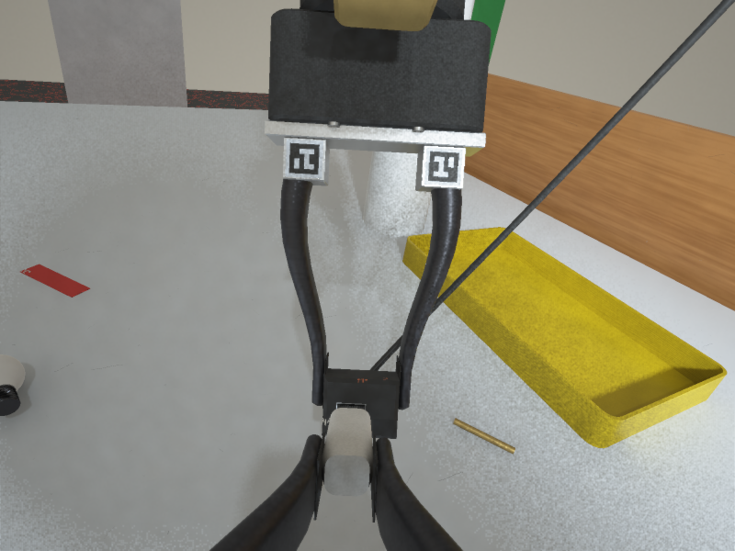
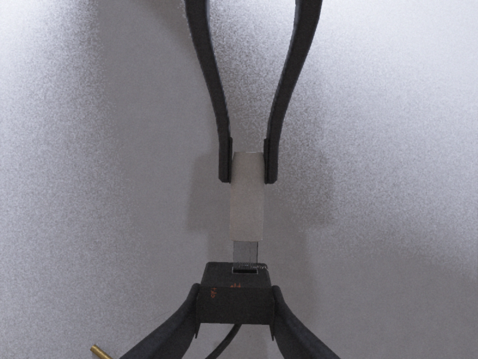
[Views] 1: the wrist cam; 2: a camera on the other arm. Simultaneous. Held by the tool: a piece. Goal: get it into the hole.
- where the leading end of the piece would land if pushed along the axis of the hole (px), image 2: (244, 270)
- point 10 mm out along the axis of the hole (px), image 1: (350, 420)
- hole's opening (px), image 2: (244, 270)
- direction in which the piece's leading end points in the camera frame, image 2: [-0.03, 0.99, 0.11]
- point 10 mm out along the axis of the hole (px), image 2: (245, 250)
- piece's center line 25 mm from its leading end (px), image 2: (246, 217)
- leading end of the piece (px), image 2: (244, 267)
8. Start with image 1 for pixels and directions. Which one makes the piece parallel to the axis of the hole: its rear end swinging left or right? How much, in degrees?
0°
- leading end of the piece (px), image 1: (350, 413)
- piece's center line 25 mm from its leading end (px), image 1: (349, 435)
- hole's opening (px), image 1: (350, 412)
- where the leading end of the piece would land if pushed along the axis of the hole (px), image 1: (350, 412)
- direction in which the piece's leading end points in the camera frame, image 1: [-0.02, 0.00, 1.00]
